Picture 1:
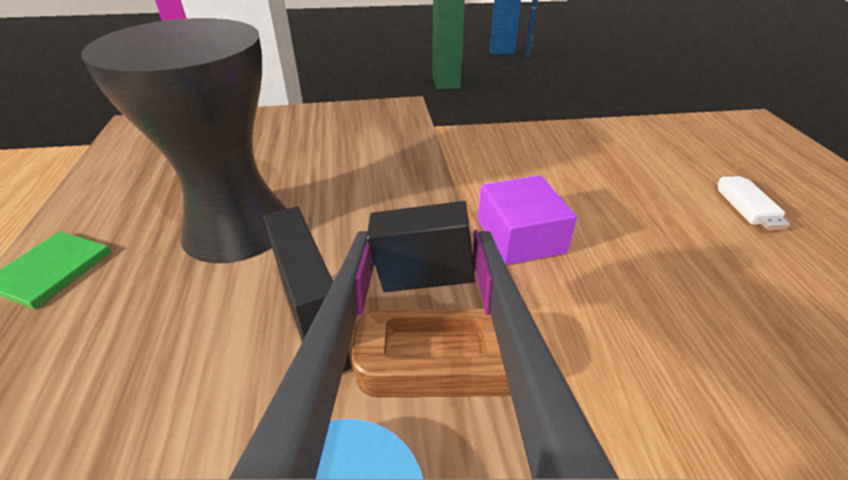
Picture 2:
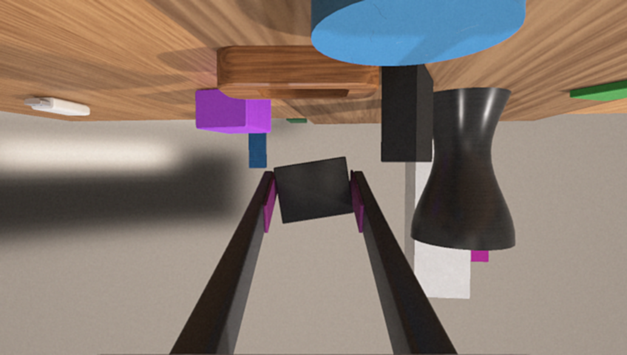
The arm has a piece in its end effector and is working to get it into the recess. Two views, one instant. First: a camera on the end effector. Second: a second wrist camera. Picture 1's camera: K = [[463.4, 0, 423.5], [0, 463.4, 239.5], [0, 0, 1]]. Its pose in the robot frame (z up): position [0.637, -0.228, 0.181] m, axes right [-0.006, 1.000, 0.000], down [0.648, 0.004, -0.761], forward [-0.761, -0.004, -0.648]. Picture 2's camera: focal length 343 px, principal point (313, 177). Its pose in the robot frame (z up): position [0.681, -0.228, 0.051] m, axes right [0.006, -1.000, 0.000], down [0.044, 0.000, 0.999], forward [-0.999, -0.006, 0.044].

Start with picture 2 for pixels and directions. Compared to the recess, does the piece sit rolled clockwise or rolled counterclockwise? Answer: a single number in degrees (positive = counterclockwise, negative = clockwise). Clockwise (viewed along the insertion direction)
-1

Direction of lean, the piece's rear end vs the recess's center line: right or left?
Right

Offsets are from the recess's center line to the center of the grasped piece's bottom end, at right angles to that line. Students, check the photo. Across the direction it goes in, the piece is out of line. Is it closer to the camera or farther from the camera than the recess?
Farther

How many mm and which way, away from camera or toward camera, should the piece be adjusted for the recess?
4 mm toward the camera.

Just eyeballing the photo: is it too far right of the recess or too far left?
It's too far right.

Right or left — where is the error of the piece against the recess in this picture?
Right

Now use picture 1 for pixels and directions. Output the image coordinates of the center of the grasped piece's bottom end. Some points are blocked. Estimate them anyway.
(429, 274)

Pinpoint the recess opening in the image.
(434, 336)

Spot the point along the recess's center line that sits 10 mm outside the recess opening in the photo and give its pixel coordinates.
(435, 322)

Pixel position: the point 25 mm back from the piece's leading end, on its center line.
(418, 225)

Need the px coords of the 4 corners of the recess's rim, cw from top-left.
(386, 317), (482, 316), (487, 358), (383, 359)

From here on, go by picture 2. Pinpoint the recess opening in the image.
(303, 93)

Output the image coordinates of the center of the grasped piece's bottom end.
(309, 161)

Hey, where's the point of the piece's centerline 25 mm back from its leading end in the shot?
(317, 209)

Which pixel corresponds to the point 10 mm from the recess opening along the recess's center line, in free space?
(303, 114)

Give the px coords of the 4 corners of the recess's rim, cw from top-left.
(255, 88), (350, 88), (346, 97), (263, 98)

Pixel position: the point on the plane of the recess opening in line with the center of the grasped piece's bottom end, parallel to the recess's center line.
(309, 95)

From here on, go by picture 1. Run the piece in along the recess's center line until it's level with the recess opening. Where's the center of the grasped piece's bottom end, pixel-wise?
(428, 328)

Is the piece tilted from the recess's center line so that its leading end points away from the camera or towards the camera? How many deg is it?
Towards, 1°

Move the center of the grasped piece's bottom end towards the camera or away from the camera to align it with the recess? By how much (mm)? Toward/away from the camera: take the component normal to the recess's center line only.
Towards, 4 mm
